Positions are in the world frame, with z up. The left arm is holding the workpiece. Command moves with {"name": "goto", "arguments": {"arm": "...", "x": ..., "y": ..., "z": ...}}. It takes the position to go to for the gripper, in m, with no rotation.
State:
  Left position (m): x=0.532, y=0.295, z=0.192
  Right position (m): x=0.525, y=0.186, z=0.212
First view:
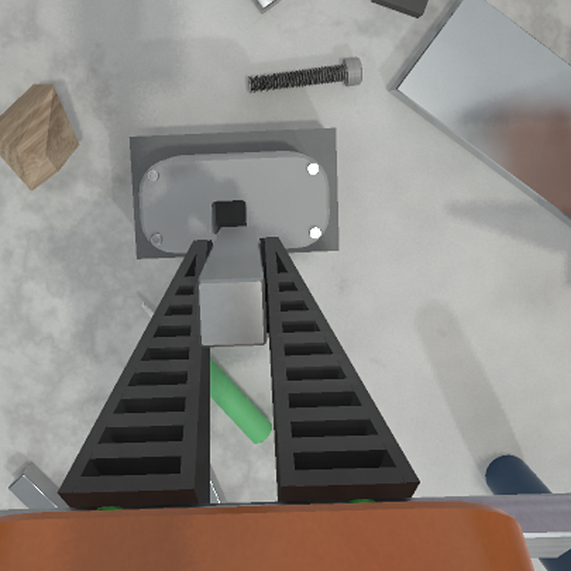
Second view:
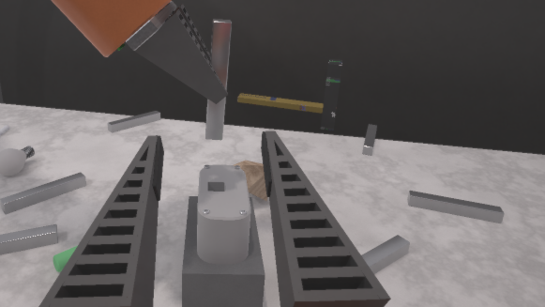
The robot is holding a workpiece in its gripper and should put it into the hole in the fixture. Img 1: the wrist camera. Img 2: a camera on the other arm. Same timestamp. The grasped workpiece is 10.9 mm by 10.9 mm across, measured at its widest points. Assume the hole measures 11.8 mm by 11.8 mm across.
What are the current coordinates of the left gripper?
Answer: x=0.532, y=0.295, z=0.192
